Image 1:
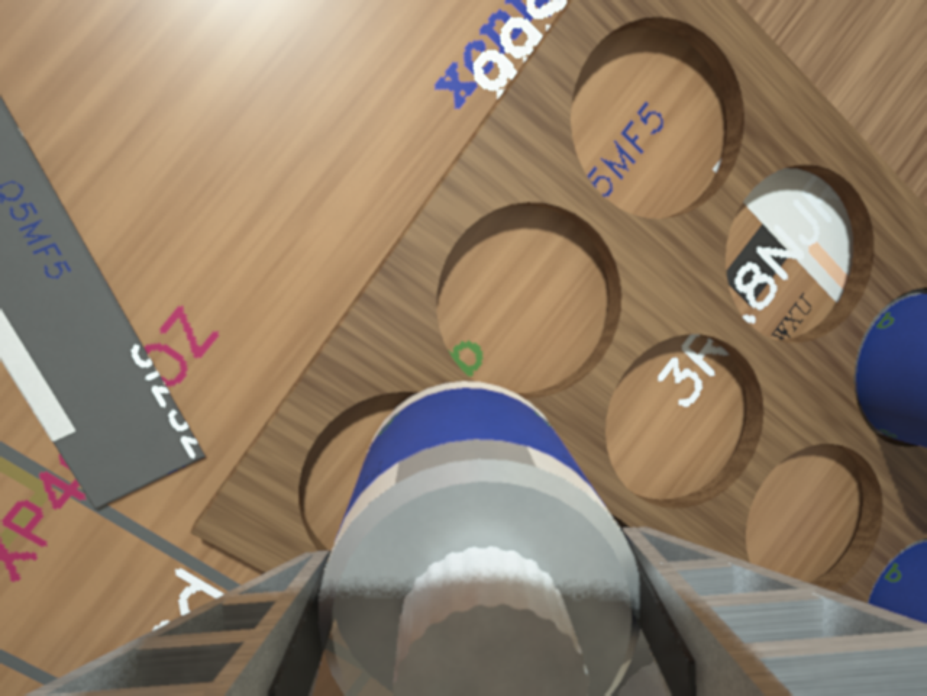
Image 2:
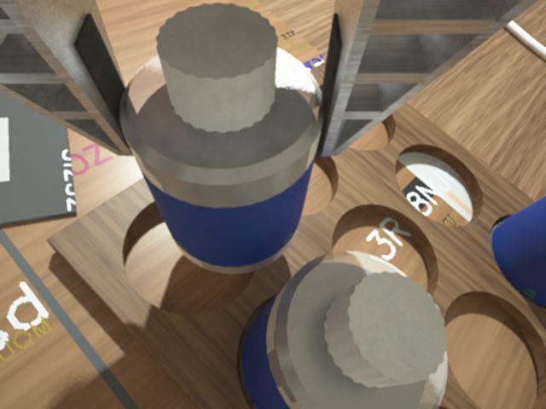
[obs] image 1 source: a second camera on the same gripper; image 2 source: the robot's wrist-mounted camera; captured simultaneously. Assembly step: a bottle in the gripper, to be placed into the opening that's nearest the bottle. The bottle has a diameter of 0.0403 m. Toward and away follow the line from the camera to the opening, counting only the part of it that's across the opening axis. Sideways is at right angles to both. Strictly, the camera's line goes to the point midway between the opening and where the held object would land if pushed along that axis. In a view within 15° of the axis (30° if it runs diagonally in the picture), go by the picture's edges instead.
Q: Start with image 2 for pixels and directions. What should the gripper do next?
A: Swing the bottle's back end 11° right, pivoting on its leading end. Shift the bottle 10.5 mm left and 7.4 mm to the near side. Then guide it straight in.
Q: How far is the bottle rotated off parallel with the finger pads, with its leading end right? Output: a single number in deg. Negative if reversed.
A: -2
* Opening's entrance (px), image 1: (401, 489)
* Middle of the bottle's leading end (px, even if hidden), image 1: (465, 478)
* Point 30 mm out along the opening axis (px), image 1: (425, 549)
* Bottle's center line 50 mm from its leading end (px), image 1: (483, 629)
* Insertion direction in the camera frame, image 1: [-0.24, -0.13, 0.96]
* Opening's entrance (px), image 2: (193, 247)
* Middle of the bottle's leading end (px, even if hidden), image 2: (235, 214)
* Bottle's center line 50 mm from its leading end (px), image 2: (222, 90)
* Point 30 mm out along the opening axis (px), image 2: (199, 203)
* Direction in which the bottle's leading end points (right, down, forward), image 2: [-0.04, 0.50, 0.86]
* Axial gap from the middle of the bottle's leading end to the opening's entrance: 15.3 mm
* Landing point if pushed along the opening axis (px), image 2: (228, 234)
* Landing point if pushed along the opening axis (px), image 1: (448, 455)
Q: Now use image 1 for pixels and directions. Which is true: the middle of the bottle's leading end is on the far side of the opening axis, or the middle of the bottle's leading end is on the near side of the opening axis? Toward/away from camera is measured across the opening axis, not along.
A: Near side
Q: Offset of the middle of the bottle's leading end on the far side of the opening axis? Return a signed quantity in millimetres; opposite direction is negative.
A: -1.2
